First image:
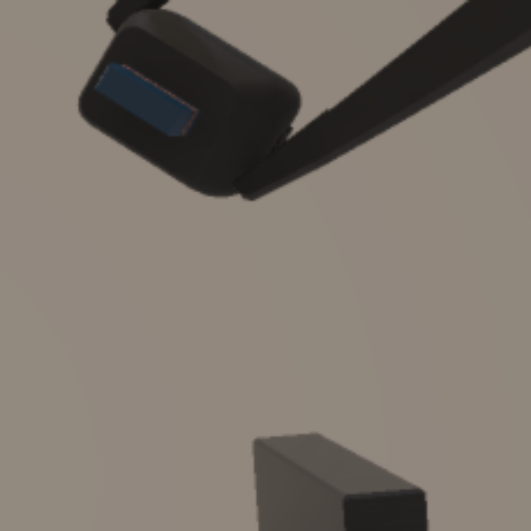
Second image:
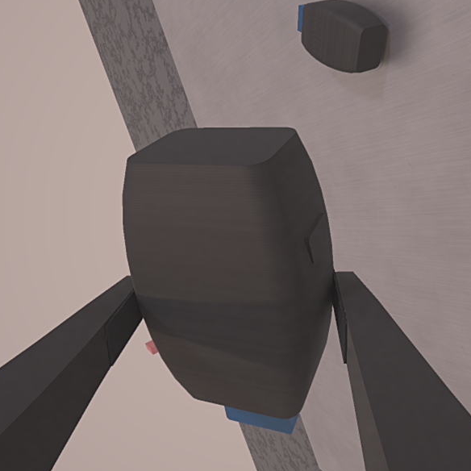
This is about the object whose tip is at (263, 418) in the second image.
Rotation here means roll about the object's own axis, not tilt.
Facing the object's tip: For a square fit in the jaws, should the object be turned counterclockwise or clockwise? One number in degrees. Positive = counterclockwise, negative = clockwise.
-19
